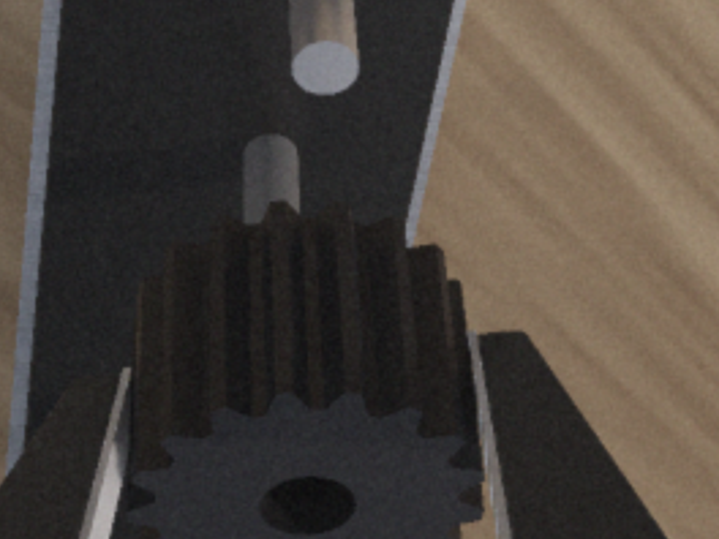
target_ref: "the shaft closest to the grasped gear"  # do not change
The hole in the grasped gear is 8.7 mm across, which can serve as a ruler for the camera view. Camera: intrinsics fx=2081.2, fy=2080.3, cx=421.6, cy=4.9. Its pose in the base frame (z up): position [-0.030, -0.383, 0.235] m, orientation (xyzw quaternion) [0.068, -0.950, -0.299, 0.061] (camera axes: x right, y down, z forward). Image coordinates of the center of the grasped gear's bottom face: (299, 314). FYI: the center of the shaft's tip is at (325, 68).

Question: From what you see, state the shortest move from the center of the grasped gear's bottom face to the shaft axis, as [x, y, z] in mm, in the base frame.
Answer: [-3.9, -1.2, 0.0]

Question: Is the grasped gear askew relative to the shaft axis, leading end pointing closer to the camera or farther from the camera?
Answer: Closer

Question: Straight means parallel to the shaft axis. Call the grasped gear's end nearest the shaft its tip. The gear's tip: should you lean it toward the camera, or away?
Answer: away

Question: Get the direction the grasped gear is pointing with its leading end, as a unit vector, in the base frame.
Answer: [0.02, -0.09, -1.00]

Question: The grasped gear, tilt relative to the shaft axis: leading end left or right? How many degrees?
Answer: 0 deg

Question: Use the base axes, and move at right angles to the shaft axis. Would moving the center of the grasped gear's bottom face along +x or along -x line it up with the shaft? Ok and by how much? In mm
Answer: 3.9 mm -x

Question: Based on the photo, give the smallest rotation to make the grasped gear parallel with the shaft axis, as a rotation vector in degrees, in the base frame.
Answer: [5, 1, 0]

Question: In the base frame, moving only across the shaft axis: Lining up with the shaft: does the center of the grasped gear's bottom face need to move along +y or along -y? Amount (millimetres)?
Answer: 1.2 mm -y

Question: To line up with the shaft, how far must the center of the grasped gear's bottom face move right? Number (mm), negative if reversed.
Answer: 4.0

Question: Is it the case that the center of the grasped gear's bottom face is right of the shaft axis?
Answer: No

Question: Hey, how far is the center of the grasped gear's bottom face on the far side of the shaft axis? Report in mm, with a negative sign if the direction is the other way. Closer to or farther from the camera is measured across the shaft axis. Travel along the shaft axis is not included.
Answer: 0.5
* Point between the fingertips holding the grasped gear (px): (302, 371)
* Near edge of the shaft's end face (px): (324, 41)
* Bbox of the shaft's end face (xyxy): [292, 41, 358, 94]
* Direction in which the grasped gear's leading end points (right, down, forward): [-0.08, -0.65, 0.76]
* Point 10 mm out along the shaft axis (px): (329, 123)
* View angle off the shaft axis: 37 deg
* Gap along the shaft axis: 39.1 mm
